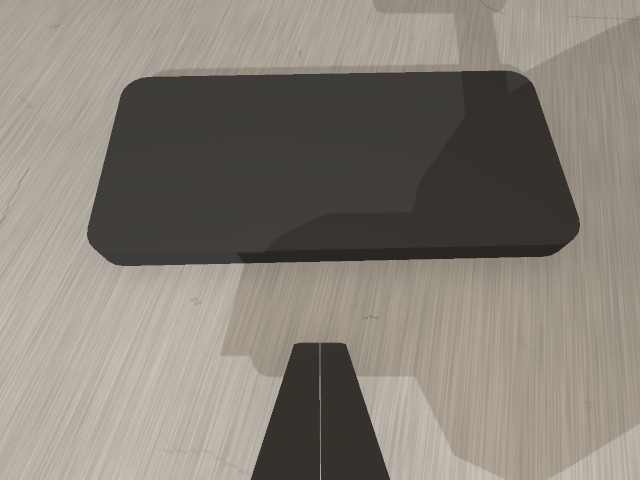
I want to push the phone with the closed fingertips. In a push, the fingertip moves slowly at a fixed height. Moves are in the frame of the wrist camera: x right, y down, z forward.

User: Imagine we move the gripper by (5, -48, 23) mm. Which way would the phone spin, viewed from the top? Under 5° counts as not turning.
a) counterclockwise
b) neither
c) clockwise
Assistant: b

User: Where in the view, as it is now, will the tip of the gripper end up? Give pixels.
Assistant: (334, 193)

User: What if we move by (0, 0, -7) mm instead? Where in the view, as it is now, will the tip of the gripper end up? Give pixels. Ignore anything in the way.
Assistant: (320, 360)
